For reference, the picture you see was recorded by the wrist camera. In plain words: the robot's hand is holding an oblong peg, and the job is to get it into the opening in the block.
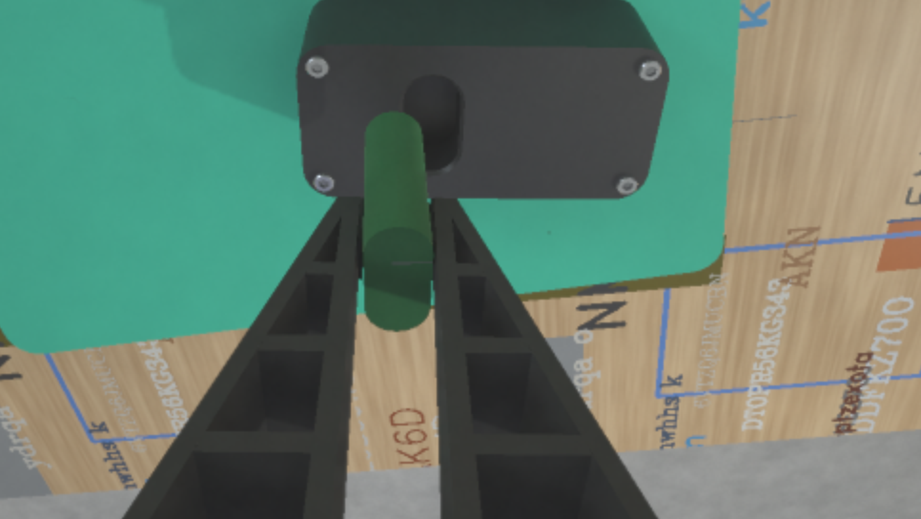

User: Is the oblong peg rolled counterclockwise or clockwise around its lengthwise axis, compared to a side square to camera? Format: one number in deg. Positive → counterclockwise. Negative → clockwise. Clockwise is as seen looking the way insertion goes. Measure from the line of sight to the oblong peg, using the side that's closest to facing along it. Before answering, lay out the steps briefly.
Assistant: Across its tip, its midline runs from [365, 161] to [421, 161]
Square to the camera, that would run from [365, 162] to [421, 160]
So it's rolled about 2° clockwise
Answer: -2
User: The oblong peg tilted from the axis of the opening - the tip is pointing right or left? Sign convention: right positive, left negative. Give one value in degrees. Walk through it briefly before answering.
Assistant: Tip at [393, 161]
30 mm back along its center line: [396, 240]
If it were straight, that would be at [391, 240]
The difference has a component of 4.8 px right
At about 4.89 px/mm, that's 4.8 / 4.89 = 1.0 mm
Its rear end leans asin(1.0 / 30) = 2° that way, so its tip points left
Answer: -2
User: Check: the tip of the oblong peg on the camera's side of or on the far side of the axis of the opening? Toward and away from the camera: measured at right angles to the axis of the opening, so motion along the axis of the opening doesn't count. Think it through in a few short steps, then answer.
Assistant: Tip at [393, 161], opening at [431, 127]
Gap along the axis ≈ 19.9 mm
Pushed straight in, it lands at [394, 119]
Its miss has a component of 9.1 px towards the camera
Scale that way ≈ 3.42 px/mm
Offset = 9.1 / 3.42 = 2.7 mm
Answer: Camera's side
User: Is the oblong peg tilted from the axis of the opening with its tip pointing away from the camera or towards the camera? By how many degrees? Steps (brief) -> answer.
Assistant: If it were straight, the oblong peg would be seen about 33° from end-on
It's seen about 33° from end-on
Its rear end leans 33 - 33 = 0°
Answer: 0°
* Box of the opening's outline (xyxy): [402, 78, 460, 172]
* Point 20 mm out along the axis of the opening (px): [433, 170]
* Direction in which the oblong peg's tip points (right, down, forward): [-0.04, -0.59, 0.81]
